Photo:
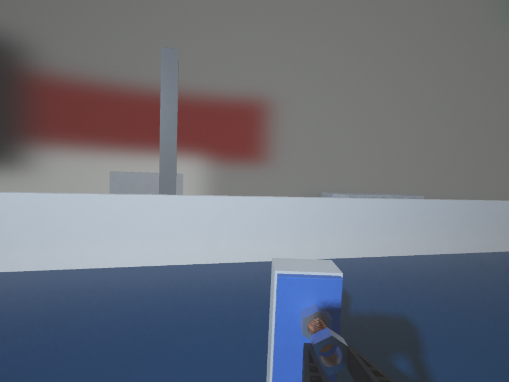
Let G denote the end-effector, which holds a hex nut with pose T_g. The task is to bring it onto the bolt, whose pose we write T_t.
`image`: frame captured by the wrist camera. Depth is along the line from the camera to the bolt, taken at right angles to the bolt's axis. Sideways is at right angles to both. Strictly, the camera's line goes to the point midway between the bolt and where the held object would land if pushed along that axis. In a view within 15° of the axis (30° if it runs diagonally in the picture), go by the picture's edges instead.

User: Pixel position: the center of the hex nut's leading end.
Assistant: (326, 345)
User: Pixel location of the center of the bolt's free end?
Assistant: (323, 343)
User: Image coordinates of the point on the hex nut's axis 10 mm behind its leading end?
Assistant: (330, 355)
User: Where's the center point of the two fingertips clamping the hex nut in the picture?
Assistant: (327, 352)
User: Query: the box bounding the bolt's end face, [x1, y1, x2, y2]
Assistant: [314, 334, 333, 352]
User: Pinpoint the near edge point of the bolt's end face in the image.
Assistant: (320, 335)
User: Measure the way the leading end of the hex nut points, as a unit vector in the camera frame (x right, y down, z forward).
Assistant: [0.00, 0.02, 1.00]
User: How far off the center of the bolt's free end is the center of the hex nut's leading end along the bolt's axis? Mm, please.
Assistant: 2 mm
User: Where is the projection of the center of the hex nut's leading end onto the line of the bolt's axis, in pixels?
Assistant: (324, 345)
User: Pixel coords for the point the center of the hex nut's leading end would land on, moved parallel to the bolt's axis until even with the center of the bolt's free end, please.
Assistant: (325, 343)
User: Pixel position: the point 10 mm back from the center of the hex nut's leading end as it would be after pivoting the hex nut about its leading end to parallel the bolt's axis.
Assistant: (330, 357)
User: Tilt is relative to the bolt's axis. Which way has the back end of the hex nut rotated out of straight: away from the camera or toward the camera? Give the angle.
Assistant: Toward the camera, 5°
